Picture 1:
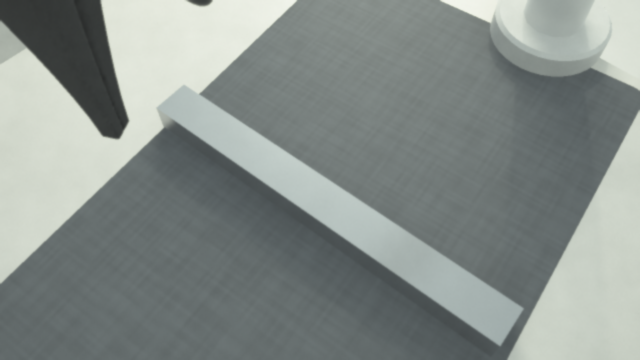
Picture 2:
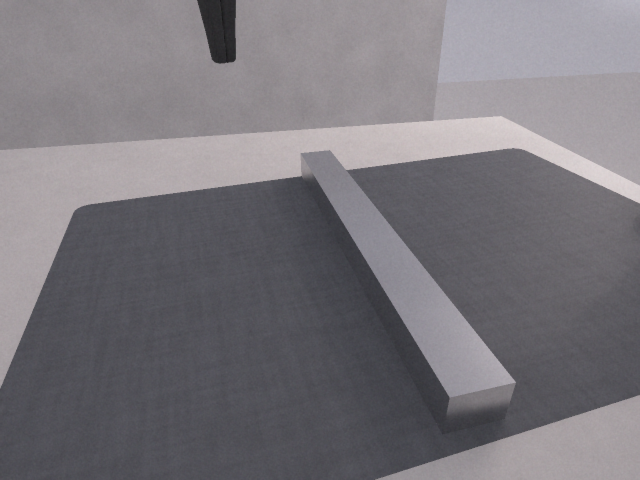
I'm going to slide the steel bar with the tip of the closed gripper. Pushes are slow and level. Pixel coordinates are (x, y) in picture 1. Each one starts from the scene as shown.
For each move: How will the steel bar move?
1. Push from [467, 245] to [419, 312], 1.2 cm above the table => It slides, and turns clockwise by about 15° (seen from above).
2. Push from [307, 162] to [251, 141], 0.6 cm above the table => It slides along with almost no turn.
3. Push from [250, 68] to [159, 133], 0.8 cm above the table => It slides, and turns counterclockwise by about 15° (seen from above).
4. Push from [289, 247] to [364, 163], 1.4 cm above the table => It slides, and turns counterclockwise by about 25° (seen from above).
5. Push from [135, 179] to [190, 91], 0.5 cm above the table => It slides, and turns clockwise by about 10° (seen from above).
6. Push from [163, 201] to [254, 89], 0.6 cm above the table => It slides, and turns clockwise by about 25° (seen from above).
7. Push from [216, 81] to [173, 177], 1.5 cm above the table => It slides, and turns counterclockwise by about 25° (seen from above).
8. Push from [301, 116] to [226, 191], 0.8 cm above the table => It slides, and turns counterclockwise by about 20° (seen from above).
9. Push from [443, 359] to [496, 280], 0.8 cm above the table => It slides, and turns counterclockwise by about 15° (seen from above).
